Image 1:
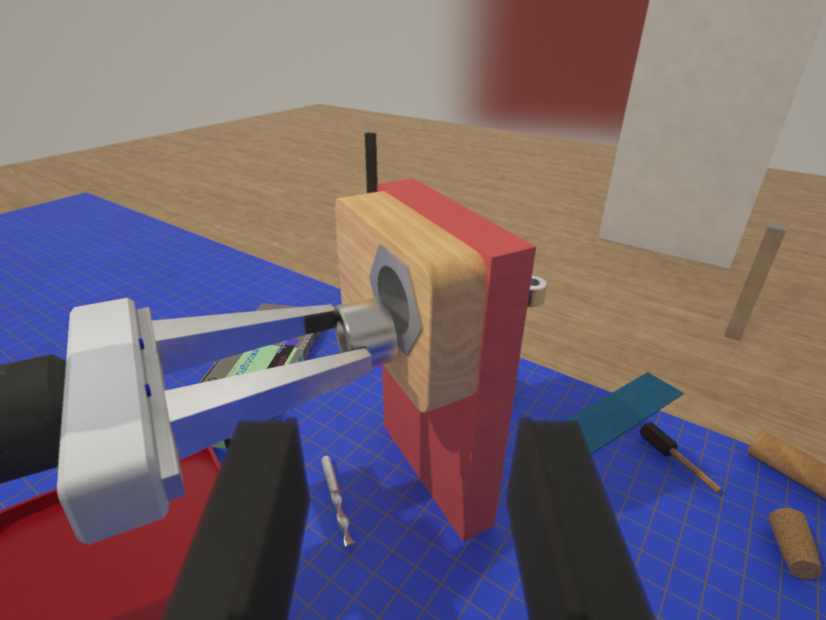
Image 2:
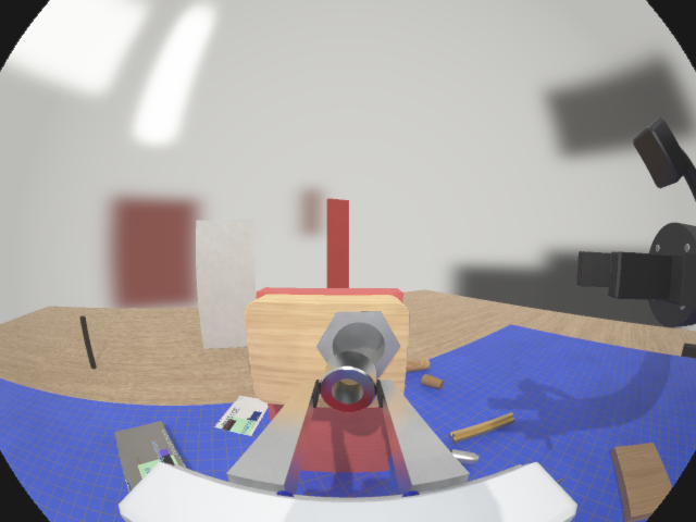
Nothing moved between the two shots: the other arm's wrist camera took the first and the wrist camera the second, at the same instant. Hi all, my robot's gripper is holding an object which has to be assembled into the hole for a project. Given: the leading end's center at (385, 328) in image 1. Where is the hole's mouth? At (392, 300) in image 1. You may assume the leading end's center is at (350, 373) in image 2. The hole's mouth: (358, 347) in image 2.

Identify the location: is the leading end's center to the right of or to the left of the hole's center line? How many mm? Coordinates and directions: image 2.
Left, 6.3 mm
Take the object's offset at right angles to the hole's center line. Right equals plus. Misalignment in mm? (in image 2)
-6.3 mm
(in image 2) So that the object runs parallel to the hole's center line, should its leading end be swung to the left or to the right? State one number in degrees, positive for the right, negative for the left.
-5
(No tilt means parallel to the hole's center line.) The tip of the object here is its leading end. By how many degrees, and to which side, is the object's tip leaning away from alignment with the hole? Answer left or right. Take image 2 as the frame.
5 degrees, right
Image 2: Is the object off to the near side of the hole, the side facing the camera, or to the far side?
far
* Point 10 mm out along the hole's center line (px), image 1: (373, 305)
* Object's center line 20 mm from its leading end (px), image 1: (346, 338)
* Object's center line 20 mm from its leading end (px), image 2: (347, 390)
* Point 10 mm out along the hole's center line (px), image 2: (359, 353)
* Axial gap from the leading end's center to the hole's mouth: 1.8 mm
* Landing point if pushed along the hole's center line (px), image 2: (350, 372)
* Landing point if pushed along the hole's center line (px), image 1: (388, 328)
